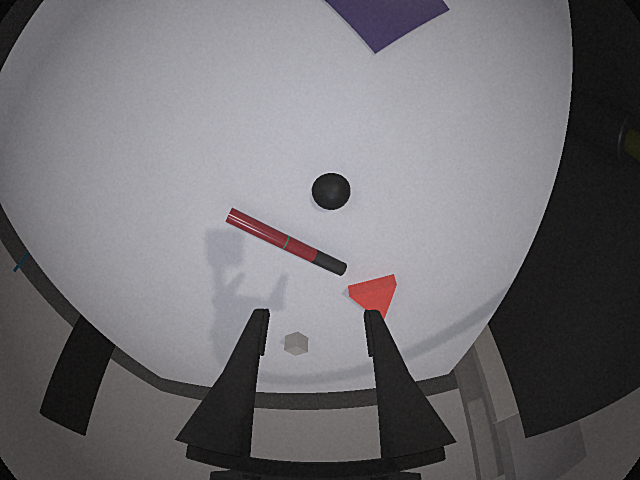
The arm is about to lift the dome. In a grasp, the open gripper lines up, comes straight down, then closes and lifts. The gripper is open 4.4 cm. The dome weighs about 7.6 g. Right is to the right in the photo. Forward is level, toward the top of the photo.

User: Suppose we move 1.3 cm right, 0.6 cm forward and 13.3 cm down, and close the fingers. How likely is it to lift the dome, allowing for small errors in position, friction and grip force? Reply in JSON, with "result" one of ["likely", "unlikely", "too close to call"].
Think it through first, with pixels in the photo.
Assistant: Open fingertips: [307, 177] and [357, 178]
Their height above the table: 0.6 cm
Way in: clear.
The fingers overlap it by 0.6 cm from their tips.
They meet a corner or a slope.
That's too steep for friction to hold.
Answer: {"result": "unlikely"}

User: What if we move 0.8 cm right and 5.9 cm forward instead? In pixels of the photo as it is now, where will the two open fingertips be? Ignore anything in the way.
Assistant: [267, 196] and [411, 200]

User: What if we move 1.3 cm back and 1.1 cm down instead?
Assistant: [276, 308] and [358, 309]
